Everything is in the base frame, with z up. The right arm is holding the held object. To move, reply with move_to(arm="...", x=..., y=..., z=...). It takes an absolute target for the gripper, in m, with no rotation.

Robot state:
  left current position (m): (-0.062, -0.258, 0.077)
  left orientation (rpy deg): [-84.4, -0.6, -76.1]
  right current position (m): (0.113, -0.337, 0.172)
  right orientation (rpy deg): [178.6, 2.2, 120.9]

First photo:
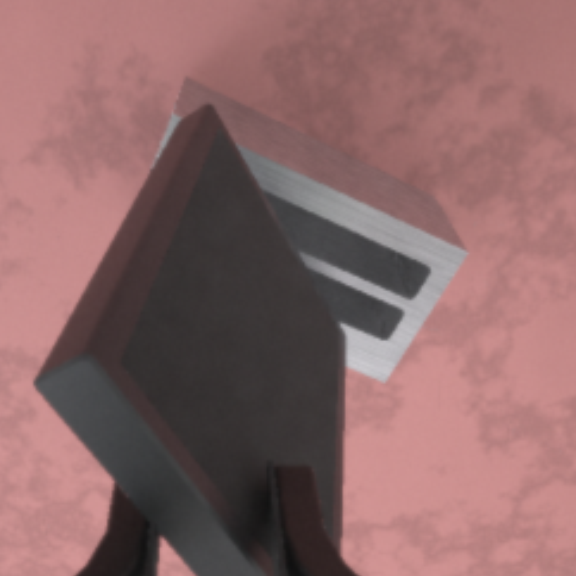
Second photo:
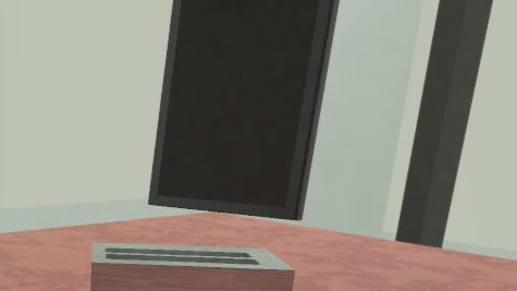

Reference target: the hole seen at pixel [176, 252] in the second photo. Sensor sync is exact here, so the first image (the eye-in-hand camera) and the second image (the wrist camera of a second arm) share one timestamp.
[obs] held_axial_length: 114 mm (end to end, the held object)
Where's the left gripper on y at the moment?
-0.258 m
